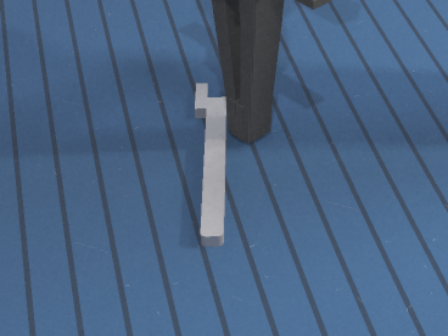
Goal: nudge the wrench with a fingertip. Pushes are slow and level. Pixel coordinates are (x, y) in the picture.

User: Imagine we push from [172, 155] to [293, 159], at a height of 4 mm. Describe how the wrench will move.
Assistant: It slides, and turns counterclockwise by about 40° (seen from above).
